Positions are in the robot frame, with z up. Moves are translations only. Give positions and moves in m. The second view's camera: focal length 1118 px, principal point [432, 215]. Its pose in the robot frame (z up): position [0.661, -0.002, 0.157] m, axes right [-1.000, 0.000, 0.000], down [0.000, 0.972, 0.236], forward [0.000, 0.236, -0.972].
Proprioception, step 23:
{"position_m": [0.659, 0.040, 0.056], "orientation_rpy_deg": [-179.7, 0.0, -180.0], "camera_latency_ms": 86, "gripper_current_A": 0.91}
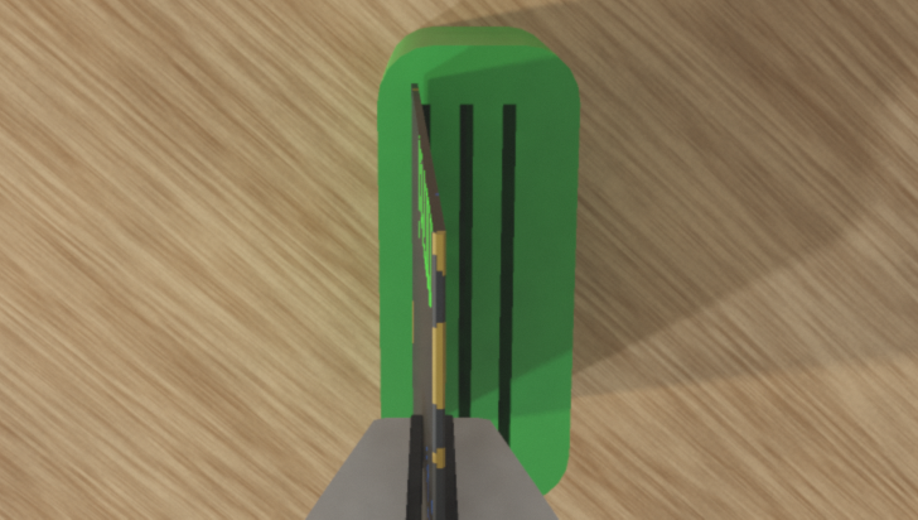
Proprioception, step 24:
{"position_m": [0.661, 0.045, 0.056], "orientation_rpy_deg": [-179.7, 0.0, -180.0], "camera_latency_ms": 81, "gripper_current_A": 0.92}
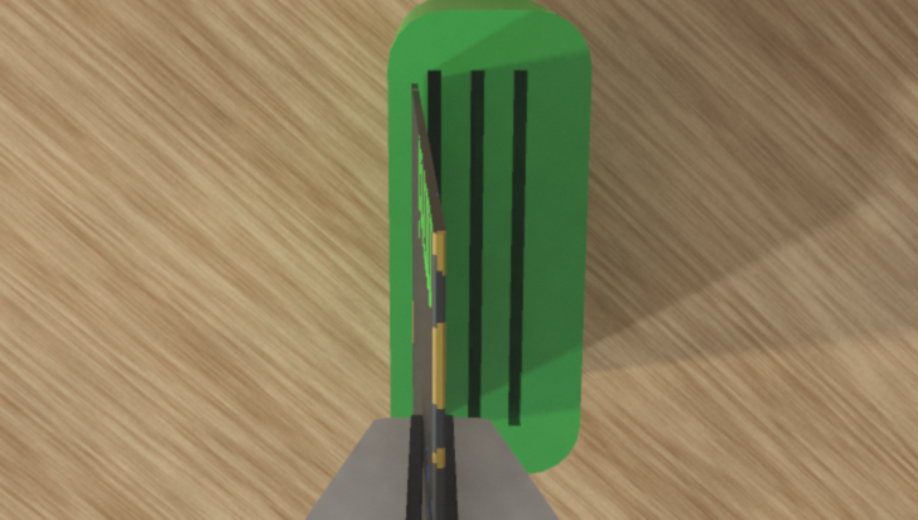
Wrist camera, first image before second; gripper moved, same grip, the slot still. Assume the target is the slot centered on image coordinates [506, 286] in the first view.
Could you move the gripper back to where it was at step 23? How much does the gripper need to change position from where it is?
[-0.002, -0.005, 0.000]

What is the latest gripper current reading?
0.92 A
